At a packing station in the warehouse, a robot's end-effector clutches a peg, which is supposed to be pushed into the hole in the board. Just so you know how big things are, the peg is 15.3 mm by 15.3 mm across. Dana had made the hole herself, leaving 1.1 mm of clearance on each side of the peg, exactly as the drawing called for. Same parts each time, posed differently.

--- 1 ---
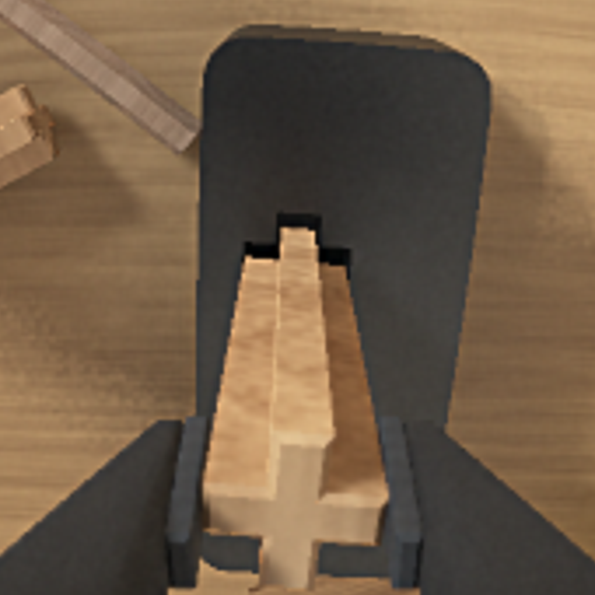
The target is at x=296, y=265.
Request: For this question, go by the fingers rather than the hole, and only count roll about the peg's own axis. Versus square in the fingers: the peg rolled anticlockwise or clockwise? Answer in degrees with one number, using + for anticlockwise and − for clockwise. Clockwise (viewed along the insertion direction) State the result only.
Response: -6
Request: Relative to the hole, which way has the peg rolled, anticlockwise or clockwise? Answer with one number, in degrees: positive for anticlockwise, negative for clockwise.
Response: -2
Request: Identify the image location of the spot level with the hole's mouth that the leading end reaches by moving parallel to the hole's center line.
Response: x=293, y=265

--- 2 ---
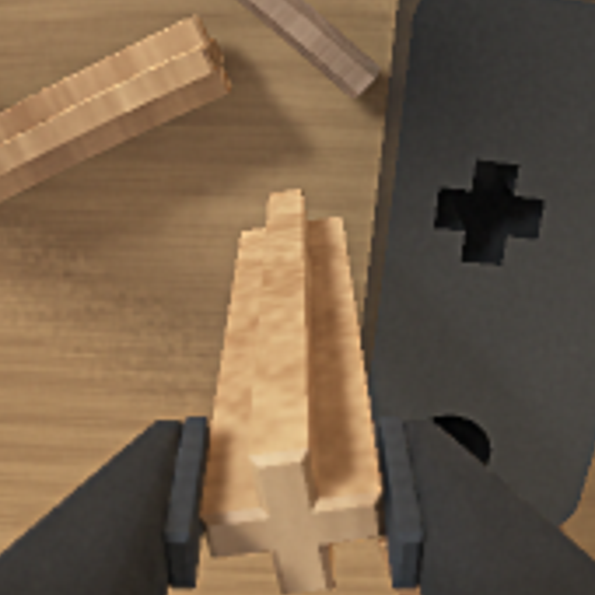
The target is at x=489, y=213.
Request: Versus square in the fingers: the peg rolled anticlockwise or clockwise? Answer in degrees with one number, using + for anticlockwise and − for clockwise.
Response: 10
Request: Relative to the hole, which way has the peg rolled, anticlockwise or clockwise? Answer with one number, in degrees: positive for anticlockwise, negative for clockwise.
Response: 14
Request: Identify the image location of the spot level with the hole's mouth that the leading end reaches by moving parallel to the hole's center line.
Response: x=295, y=221
